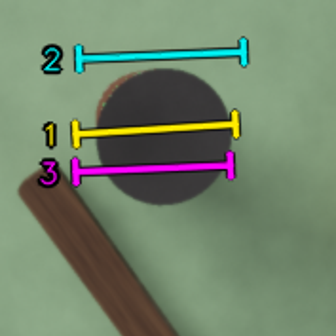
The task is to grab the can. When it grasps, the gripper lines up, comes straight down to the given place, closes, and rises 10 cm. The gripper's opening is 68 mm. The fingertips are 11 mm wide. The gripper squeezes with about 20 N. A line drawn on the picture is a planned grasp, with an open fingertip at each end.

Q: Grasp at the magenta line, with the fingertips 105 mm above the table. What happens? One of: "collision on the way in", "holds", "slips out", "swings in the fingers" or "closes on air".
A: holds
